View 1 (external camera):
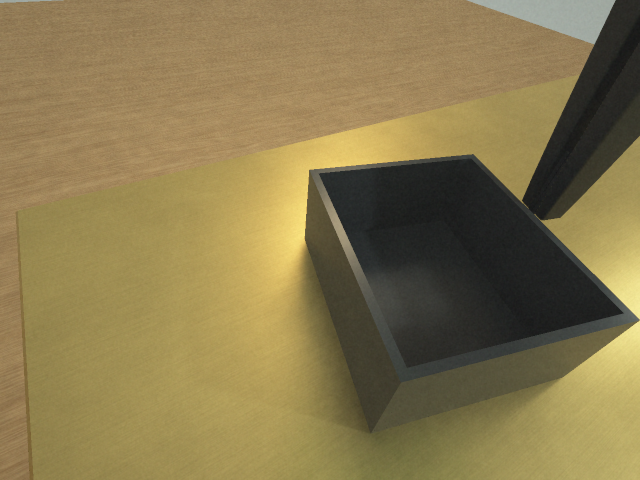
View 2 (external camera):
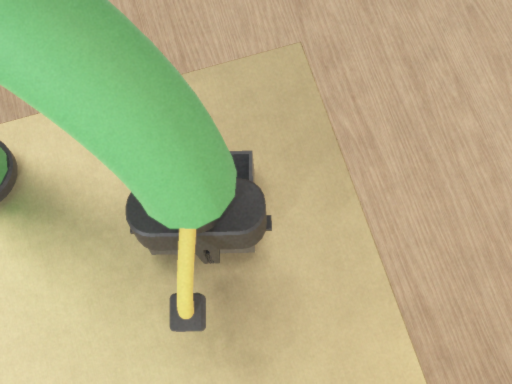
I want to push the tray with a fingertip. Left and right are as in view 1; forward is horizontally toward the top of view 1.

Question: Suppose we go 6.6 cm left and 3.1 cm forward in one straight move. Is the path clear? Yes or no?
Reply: No
